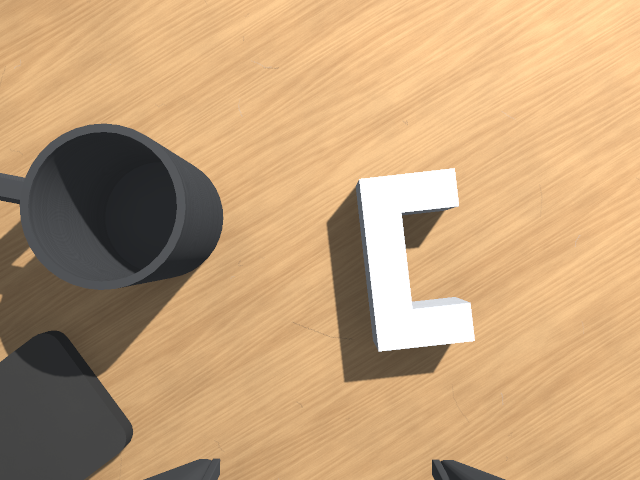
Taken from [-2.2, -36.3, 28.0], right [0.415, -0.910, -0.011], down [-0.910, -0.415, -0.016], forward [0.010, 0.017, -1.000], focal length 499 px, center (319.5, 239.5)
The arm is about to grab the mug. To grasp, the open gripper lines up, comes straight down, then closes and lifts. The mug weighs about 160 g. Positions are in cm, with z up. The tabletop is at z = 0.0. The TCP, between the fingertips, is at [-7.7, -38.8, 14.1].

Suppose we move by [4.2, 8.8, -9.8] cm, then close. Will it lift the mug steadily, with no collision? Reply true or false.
true
